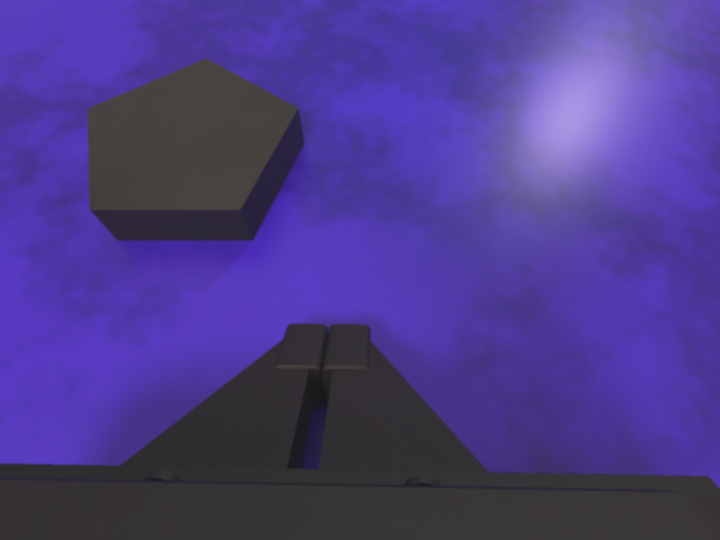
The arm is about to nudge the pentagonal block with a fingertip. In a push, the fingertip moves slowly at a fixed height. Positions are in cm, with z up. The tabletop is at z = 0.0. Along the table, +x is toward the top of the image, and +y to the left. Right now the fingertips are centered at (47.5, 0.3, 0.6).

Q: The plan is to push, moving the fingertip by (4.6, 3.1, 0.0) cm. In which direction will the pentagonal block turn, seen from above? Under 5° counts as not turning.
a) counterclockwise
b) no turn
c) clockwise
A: b
